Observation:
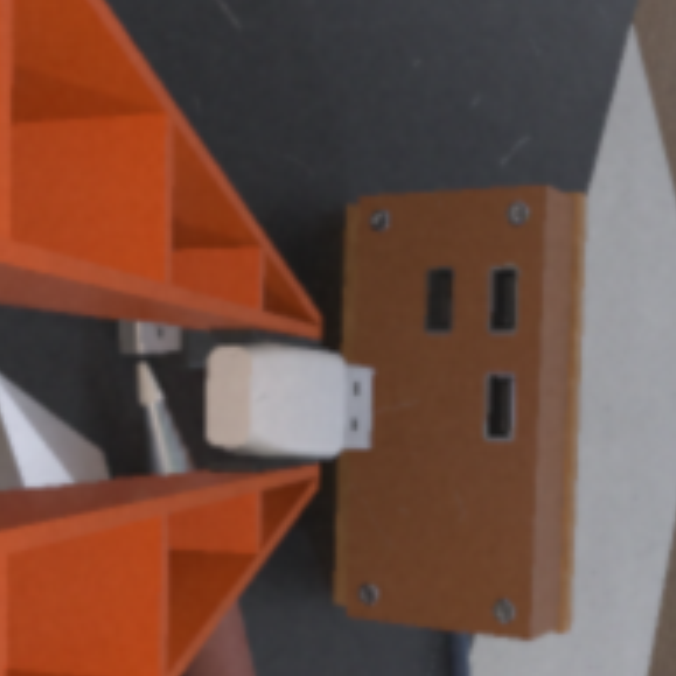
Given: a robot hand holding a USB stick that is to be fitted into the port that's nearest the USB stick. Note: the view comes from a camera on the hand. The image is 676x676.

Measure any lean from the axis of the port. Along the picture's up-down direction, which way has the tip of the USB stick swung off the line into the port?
Downward

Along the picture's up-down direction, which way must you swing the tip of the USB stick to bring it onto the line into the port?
Upward

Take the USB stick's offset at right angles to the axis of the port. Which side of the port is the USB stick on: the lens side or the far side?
the lens side

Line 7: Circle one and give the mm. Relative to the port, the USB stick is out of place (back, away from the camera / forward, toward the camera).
Forward, toward the camera, 2 mm

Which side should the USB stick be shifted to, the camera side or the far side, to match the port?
The far side, 2 mm.

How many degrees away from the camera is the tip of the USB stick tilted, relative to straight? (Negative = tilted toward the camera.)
2°

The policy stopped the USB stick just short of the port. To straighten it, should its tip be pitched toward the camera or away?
Its tip should be pitched toward the camera.

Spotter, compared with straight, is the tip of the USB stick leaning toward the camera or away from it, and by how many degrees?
Away from the camera, 2°
